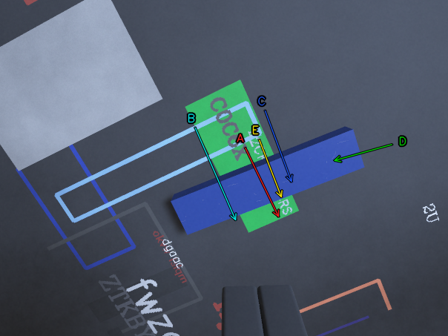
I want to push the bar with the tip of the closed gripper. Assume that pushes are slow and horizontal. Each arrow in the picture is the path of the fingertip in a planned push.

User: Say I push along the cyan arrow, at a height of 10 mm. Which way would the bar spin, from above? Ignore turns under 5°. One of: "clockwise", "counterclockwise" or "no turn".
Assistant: counterclockwise
